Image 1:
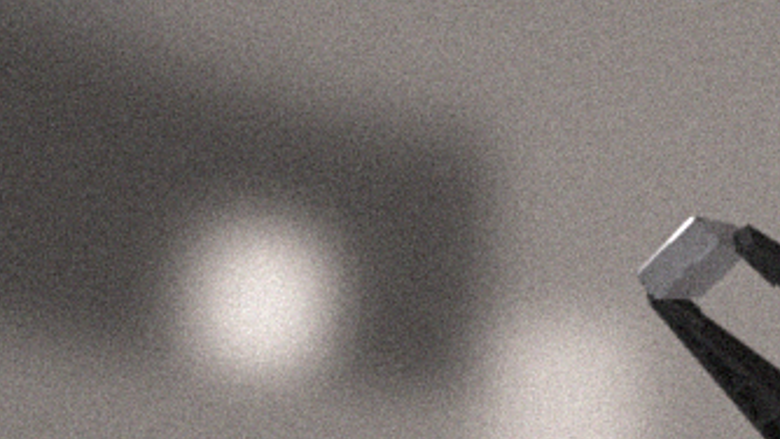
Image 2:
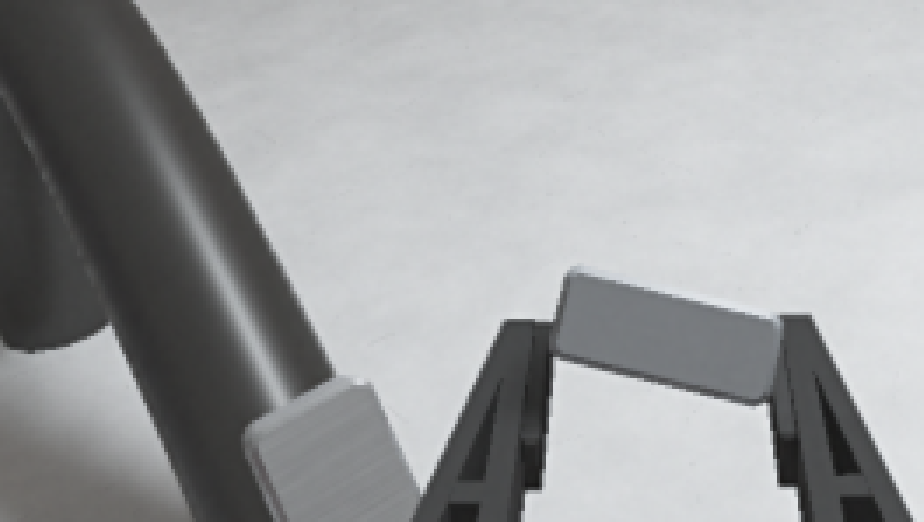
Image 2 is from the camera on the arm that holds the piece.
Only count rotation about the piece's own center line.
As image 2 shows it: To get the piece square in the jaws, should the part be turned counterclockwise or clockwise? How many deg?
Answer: counterclockwise, 14°

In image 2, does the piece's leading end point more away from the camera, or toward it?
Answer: away

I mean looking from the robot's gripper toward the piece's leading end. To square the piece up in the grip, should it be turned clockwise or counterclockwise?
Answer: counterclockwise

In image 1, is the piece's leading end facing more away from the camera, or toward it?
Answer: toward

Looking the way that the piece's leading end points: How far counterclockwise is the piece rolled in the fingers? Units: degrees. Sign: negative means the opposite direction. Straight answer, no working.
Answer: -14
